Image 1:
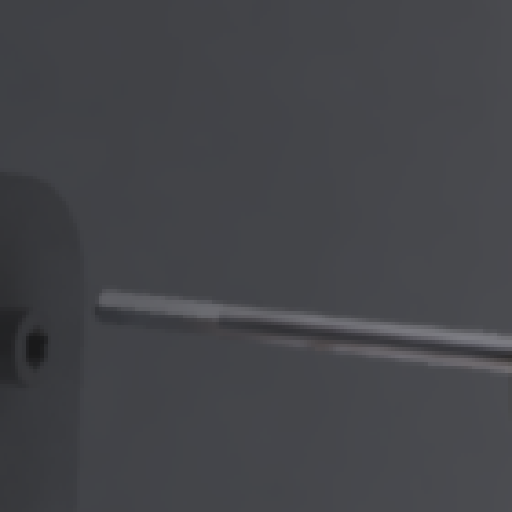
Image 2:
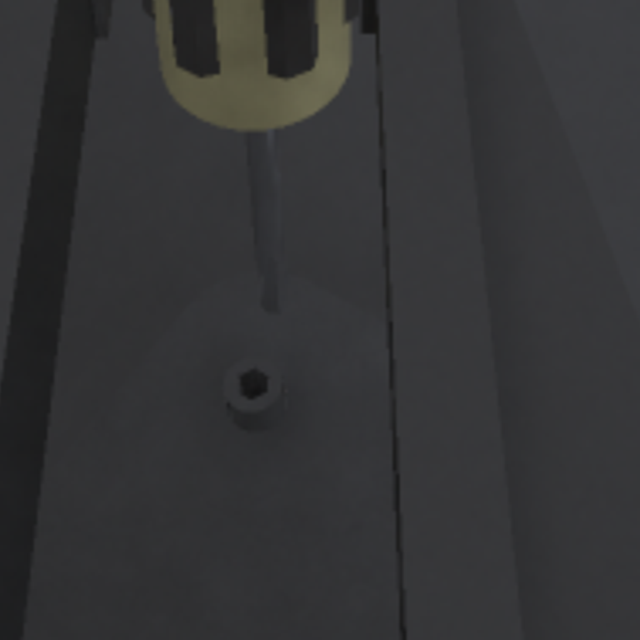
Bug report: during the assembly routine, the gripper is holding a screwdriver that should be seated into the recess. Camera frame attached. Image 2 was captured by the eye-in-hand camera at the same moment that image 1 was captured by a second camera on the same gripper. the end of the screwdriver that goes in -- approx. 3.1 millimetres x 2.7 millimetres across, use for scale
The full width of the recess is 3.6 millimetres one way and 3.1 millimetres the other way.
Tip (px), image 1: (101,306)
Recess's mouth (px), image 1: (35,348)
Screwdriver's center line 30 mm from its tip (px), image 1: (468,349)
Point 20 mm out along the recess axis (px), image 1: (290,363)
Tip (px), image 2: (274,303)
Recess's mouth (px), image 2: (252,384)
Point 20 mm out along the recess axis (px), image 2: (221,267)
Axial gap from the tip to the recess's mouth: 0.9 mm
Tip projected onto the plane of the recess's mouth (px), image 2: (275,308)
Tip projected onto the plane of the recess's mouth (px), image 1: (90,305)
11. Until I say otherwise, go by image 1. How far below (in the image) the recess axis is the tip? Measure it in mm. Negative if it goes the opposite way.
-3.6
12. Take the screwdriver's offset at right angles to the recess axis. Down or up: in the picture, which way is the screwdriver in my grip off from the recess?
up
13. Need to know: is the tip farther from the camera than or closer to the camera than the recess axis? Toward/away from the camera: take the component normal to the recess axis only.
Farther
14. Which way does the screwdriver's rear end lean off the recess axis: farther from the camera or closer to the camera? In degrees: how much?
Farther, 5°
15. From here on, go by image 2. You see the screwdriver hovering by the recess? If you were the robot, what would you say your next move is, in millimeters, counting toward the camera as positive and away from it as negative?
+7.8 mm
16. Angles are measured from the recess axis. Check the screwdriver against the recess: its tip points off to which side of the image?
Left
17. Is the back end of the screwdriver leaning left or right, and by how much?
Right, 6°
